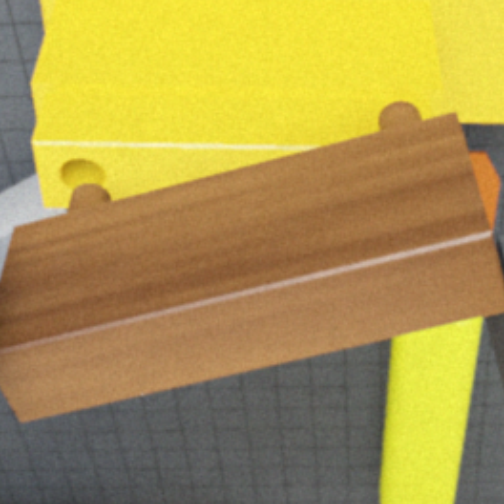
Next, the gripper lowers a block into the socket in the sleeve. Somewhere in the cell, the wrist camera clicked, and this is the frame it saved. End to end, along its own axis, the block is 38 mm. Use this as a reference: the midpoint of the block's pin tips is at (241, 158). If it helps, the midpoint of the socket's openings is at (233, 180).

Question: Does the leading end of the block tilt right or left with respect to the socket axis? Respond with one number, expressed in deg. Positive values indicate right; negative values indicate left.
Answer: -2
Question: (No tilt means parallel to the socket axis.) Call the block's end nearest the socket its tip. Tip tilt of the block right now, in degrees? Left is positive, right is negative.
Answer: +2°
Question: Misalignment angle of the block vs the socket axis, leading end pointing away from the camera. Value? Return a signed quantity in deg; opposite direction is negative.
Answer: +7
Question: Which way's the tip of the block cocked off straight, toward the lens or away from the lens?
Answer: Away
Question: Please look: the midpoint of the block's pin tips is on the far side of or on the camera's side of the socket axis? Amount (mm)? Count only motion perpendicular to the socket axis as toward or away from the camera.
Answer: 10 mm to the camera's side
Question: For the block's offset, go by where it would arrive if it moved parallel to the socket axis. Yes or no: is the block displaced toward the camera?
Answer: Yes
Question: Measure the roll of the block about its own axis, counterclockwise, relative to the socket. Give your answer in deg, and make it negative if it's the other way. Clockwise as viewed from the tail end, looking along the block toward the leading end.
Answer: +17
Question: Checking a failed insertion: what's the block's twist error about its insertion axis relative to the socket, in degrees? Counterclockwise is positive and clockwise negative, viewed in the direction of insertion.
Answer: 17°
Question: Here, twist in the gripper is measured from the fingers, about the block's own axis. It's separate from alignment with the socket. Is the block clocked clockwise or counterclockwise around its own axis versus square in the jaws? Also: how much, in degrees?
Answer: 18° counterclockwise
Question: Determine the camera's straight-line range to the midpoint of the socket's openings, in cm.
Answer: 18.0 cm
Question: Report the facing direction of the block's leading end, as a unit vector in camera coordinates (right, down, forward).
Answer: [0.00, -0.56, 0.83]
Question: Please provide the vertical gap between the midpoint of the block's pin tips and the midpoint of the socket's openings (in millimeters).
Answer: 5
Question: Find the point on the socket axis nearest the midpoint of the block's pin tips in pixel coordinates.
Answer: (231, 204)
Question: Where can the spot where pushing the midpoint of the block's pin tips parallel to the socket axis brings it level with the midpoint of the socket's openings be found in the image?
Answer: (242, 134)
